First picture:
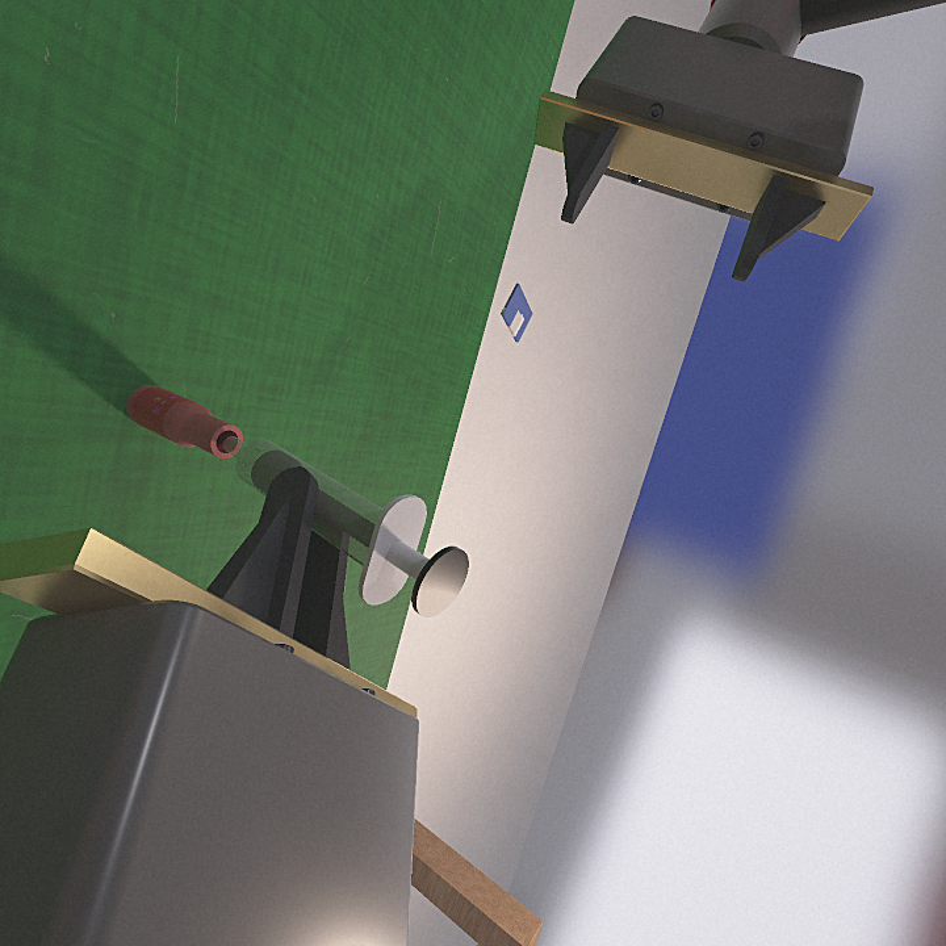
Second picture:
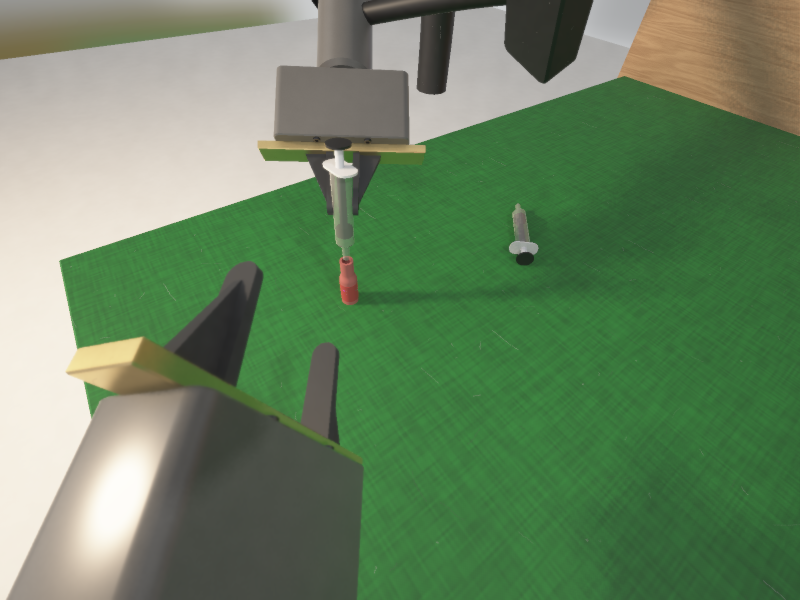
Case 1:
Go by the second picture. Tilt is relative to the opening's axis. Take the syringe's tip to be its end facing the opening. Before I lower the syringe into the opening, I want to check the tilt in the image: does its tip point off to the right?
No

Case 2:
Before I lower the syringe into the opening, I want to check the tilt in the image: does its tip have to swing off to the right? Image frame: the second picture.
Yes

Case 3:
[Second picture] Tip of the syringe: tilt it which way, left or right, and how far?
2° to the right

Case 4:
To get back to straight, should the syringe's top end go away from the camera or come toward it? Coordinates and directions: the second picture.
Toward

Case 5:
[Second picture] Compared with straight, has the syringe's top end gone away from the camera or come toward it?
Away
